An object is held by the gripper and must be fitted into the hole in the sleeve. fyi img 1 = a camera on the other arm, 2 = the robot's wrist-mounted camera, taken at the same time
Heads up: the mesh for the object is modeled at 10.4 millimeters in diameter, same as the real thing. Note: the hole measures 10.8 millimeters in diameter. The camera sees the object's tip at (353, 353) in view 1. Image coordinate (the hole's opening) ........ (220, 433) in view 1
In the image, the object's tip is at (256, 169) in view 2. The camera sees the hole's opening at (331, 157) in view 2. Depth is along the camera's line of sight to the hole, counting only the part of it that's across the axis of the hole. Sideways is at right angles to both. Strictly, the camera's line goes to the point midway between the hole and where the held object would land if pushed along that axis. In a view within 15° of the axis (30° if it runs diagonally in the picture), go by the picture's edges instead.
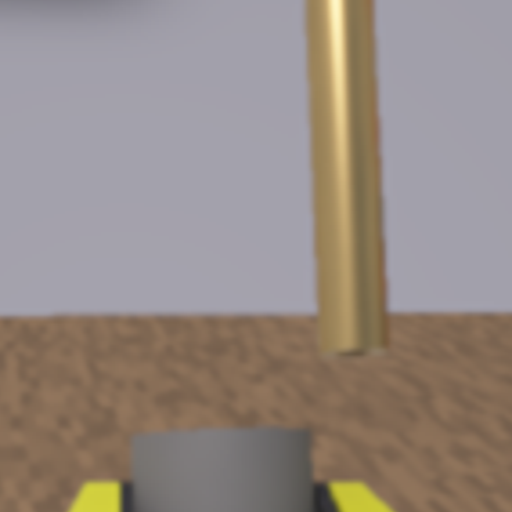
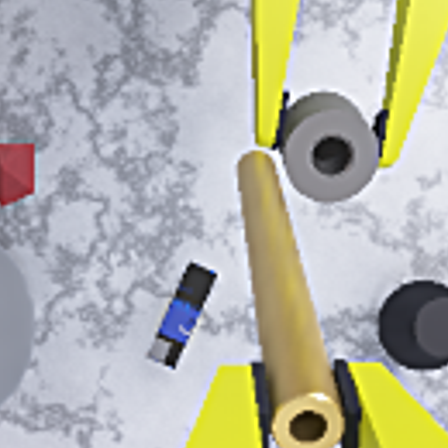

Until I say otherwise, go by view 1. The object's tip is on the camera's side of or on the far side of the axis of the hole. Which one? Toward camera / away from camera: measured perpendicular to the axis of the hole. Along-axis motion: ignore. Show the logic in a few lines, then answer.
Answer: View 1: tip at (353, 353), hole at (220, 433)
View 2: tip at (256, 169), hole at (331, 157)
Let g be the gap along the axis, d the offset away from view 1's camera, and s the offset to the right in view 1
s ≈ 19.8 mm
In view 1 it looks 11.2 mm out along the axis: 1.0 g - 0.05 d = 11.2
In view 2 it looks -18.6 mm across the axis (right is positive): -0.74 d - 0.68 s = -18.6
Solving: g = 11.5 mm, d = 6.9 mm
Final answer: far side
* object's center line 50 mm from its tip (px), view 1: (339, 24)
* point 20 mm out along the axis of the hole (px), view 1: (215, 296)
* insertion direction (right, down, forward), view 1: [0.03, 1.00, -0.05]
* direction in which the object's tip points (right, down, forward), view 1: [0.03, 1.00, -0.05]
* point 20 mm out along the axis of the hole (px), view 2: (342, 179)
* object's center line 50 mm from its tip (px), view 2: (269, 238)
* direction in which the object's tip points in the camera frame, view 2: [0.00, -0.44, 0.90]
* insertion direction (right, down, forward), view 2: [0.00, -0.44, 0.90]
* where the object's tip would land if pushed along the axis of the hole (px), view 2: (253, 157)
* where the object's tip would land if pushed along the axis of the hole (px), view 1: (357, 431)
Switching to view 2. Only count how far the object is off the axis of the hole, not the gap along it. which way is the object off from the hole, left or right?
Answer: left
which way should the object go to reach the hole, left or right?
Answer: right
